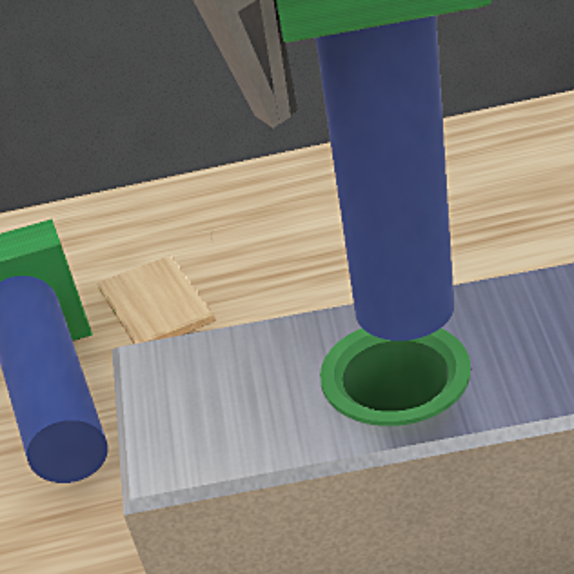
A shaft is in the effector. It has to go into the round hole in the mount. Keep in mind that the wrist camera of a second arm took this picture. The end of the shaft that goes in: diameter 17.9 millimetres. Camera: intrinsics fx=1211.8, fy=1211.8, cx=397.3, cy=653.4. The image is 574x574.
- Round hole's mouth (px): (395, 369)
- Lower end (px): (404, 308)
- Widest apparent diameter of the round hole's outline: 107 px
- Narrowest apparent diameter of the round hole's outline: 71 px
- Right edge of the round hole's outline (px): (448, 363)
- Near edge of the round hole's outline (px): (398, 405)
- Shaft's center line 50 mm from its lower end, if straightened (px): (379, 27)
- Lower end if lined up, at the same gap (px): (389, 318)
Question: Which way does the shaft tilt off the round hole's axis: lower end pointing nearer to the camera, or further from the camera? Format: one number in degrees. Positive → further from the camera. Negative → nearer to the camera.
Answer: 0
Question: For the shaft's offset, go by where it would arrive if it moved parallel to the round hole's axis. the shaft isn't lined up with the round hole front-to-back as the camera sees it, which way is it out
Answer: back, away from the camera
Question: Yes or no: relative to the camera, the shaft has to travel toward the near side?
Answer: Yes
